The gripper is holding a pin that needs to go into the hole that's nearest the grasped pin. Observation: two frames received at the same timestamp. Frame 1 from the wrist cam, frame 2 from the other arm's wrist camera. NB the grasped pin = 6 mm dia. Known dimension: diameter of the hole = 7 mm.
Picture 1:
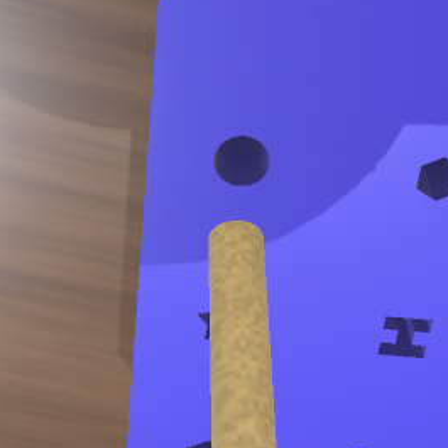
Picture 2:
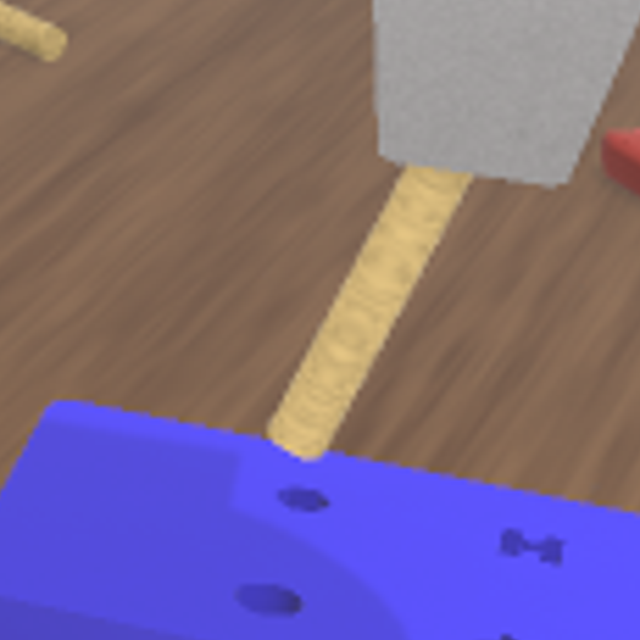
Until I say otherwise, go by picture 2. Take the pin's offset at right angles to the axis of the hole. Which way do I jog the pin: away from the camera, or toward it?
away
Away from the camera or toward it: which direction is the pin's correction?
Away from the camera.
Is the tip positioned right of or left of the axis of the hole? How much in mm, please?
right, 0.1 mm
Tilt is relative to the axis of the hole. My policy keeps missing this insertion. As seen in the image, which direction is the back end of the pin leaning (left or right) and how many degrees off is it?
Right, 17 degrees
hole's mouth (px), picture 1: (242, 161)
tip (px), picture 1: (235, 239)
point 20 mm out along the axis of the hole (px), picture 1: (244, 247)
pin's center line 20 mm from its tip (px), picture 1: (242, 396)
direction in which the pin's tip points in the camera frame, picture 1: [-0.03, -0.73, 0.69]
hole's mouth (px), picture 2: (268, 599)
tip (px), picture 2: (294, 442)
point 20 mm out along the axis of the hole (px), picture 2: (296, 423)
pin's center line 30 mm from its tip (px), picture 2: (430, 187)
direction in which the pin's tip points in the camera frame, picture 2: [-0.37, 0.85, 0.38]
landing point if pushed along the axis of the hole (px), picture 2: (268, 603)
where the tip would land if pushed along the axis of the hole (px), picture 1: (235, 161)
